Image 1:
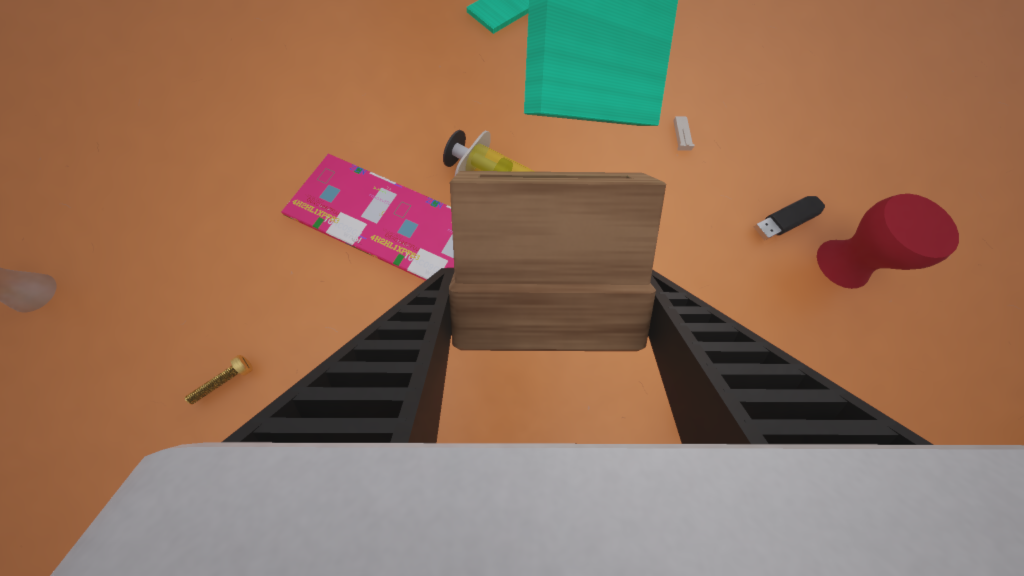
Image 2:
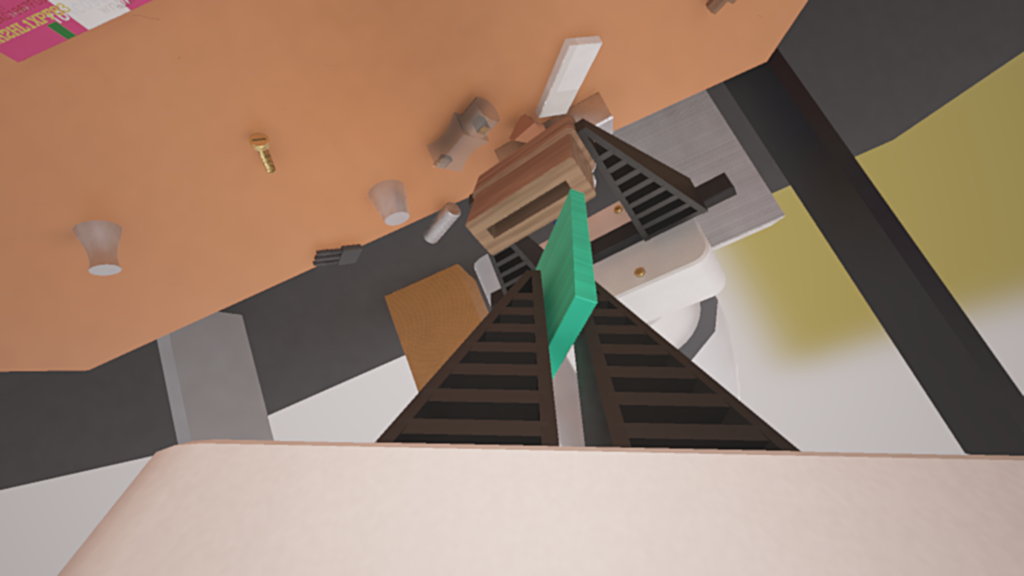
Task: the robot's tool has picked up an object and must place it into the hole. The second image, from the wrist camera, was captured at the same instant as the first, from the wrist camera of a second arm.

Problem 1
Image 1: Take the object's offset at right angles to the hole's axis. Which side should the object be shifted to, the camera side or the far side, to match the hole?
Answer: The far side, 7 mm.
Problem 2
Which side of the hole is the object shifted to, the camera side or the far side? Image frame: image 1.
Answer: The camera side, 7 mm.
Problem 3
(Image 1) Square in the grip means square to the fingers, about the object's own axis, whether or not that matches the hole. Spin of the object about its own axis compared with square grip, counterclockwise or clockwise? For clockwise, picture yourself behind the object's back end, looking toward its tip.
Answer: clockwise
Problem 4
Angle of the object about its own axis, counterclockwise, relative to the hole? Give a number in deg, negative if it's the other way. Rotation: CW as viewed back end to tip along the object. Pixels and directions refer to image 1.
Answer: +36
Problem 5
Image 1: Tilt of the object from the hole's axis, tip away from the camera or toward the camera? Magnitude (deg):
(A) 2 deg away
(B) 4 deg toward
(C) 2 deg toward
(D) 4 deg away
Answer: B
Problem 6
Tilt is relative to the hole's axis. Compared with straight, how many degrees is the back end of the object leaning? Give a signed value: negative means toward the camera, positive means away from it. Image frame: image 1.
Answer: +4°
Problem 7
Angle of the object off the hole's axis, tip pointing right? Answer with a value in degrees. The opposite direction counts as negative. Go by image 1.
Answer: -1
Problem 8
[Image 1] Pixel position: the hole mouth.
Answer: (554, 176)
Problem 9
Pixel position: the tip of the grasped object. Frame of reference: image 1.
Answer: (598, 120)
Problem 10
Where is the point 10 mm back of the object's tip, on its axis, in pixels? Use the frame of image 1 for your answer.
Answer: (604, 63)
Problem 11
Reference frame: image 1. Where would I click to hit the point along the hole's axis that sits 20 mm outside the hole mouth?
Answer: (559, 78)
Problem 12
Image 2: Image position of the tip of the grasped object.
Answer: (557, 236)
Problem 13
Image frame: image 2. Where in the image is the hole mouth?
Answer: (527, 211)
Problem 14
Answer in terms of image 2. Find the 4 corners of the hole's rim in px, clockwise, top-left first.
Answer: (486, 229), (565, 180), (573, 191), (494, 238)
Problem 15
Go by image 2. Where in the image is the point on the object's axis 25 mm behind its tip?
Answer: (556, 278)
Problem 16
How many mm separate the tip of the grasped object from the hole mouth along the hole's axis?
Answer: 12 mm
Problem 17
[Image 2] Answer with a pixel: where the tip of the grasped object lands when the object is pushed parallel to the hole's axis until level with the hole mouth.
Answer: (557, 218)
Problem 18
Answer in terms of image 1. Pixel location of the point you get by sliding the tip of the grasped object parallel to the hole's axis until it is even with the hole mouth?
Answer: (592, 182)
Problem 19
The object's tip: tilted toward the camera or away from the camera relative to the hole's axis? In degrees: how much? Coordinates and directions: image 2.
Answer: away, 4 deg
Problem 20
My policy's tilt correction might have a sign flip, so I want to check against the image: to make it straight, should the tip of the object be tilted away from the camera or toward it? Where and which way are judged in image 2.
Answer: The tip should be tilted toward the camera.
